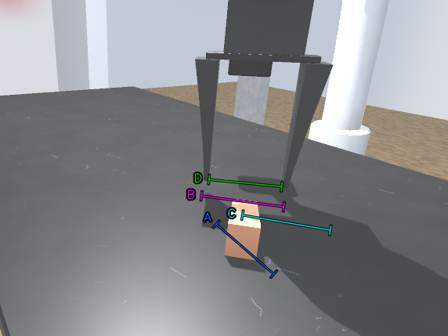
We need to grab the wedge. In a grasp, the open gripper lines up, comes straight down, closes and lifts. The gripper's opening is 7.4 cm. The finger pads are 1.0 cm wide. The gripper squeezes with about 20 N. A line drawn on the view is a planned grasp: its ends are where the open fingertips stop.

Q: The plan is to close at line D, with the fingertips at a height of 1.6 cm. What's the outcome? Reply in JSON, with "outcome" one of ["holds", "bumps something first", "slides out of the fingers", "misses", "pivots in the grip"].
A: {"outcome": "misses"}
